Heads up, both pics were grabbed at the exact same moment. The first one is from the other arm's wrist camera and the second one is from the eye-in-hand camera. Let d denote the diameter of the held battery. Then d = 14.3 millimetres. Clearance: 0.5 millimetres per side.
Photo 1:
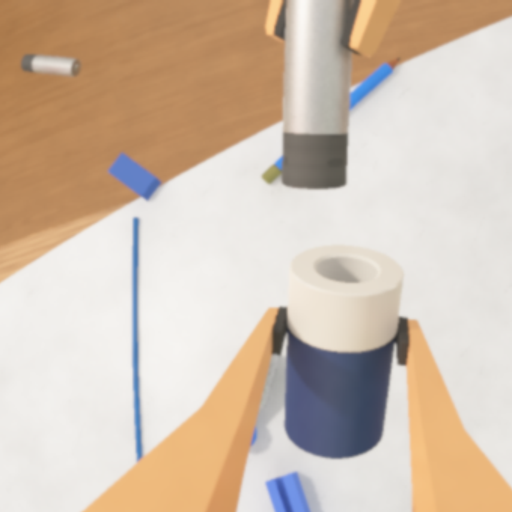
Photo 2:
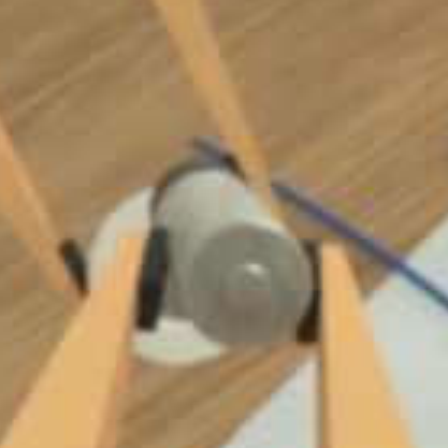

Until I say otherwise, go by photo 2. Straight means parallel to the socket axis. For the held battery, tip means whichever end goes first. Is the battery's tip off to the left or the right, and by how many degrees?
The left, 8°

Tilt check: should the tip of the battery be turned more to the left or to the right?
right

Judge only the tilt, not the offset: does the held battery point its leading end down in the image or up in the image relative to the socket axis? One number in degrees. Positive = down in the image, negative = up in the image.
-8

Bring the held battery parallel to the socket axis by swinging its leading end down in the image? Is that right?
Yes

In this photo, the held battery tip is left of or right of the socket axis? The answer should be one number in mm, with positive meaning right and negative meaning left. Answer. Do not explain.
4.3

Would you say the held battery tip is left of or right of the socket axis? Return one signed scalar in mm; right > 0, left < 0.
4.3

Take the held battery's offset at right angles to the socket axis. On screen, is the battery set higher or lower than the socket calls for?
higher

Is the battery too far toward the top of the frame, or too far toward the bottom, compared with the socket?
Too far toward the top
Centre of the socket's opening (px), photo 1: (347, 267)
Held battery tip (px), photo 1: (314, 185)
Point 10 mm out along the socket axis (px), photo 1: (350, 229)
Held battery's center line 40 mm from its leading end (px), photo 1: (320, 3)
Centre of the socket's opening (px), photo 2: (177, 275)
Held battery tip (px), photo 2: (200, 209)
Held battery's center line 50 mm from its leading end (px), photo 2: (246, 286)
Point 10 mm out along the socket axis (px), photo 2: (174, 280)
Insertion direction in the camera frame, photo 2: [-0.02, -0.07, 1.00]
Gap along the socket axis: 23.0 mm
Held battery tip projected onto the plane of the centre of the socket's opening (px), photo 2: (204, 205)
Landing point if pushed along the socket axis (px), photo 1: (308, 278)
